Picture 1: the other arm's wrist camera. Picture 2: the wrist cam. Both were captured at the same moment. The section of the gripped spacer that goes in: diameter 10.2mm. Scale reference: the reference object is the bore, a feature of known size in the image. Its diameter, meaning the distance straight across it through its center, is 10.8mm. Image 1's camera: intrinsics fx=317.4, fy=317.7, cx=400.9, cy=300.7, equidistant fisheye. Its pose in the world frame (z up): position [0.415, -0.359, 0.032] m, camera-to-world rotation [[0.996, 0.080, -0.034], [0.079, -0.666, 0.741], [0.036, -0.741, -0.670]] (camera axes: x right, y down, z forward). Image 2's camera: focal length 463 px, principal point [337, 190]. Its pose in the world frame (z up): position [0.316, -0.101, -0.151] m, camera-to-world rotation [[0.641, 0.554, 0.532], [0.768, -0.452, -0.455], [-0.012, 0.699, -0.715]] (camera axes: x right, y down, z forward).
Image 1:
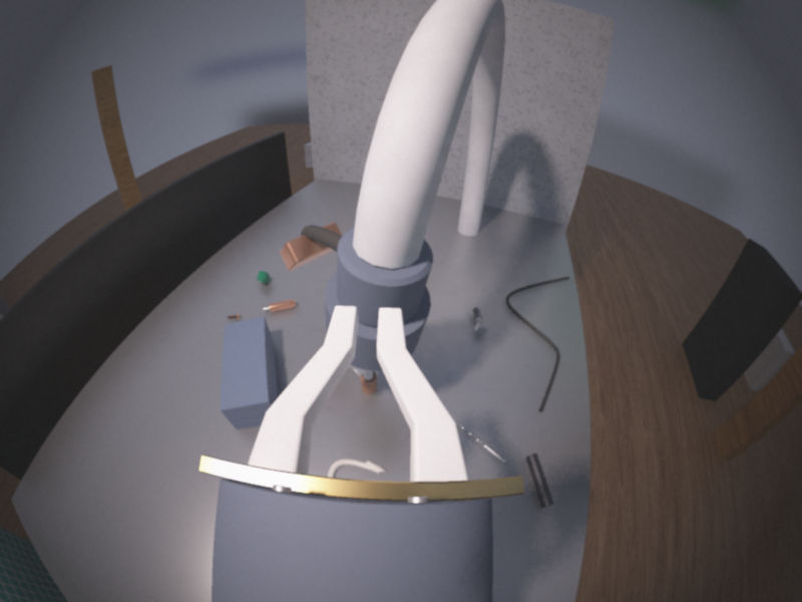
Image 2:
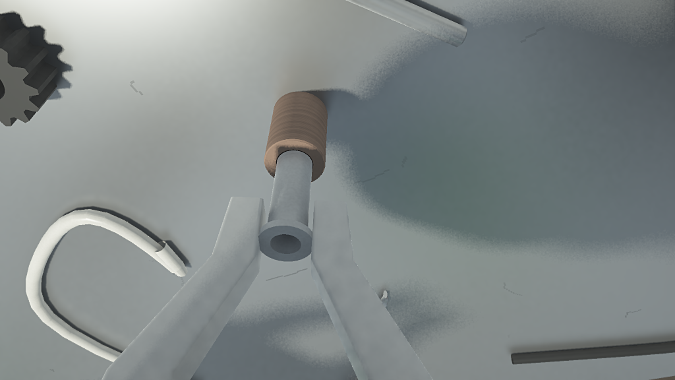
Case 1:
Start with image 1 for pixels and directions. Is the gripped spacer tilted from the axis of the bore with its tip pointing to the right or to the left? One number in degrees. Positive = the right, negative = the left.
0
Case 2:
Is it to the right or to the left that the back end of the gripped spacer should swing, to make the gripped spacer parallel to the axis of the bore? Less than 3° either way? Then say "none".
none
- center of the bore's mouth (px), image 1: [368, 375]
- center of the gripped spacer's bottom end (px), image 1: [368, 375]
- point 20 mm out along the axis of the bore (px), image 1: [367, 364]
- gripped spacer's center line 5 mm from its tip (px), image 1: [368, 373]
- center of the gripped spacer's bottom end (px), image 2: [294, 164]
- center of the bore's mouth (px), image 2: [294, 164]
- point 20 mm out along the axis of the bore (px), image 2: [288, 215]
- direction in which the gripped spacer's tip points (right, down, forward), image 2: [0.01, -0.70, 0.71]
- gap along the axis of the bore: 0.000 m
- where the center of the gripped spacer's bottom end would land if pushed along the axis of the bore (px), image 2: [294, 163]
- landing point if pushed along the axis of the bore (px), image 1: [368, 375]
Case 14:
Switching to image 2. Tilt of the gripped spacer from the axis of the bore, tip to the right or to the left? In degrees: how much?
0°
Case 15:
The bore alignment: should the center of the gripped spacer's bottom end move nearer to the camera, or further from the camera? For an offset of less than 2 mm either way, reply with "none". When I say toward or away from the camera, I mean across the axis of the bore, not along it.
none
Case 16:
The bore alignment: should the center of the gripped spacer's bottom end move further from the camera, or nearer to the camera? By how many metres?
0.000 m
